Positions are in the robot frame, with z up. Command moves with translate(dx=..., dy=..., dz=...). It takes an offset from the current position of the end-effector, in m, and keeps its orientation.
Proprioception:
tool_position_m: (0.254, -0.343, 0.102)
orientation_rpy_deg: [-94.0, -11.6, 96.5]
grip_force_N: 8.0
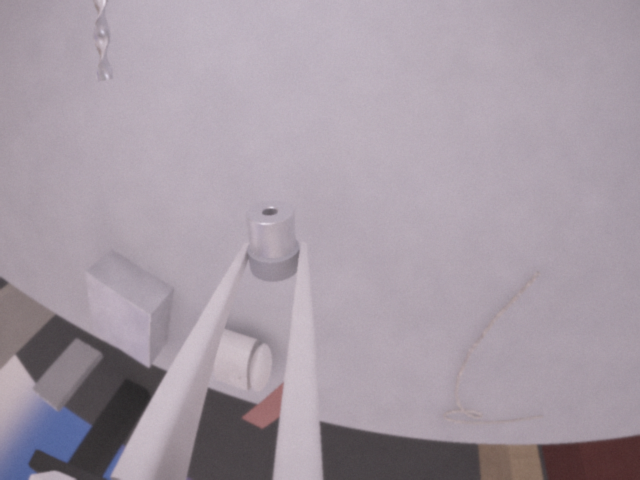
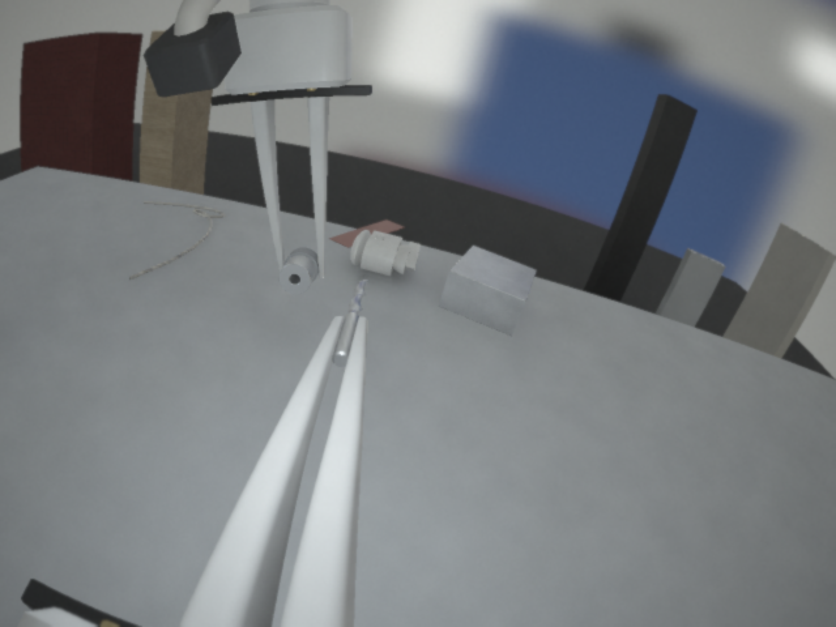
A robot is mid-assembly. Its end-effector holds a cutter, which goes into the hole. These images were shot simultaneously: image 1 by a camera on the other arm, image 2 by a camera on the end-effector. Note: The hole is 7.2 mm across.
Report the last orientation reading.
[-94.0, -11.6, 96.5]
